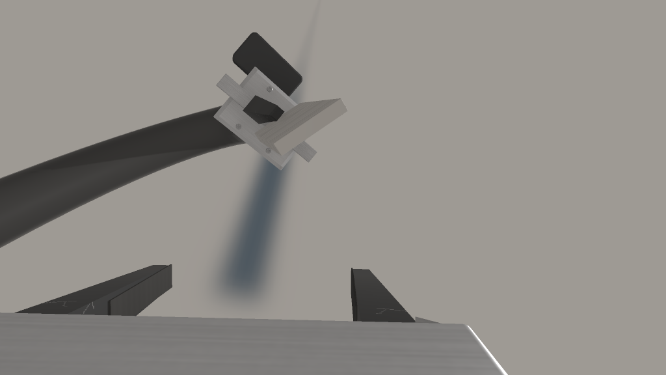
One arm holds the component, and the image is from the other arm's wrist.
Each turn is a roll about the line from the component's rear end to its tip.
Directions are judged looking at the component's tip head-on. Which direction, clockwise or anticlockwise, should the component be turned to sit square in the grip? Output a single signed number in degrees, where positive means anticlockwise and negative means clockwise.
+17
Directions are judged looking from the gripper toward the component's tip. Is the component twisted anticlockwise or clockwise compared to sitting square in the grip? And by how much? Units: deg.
Anticlockwise, 17 deg
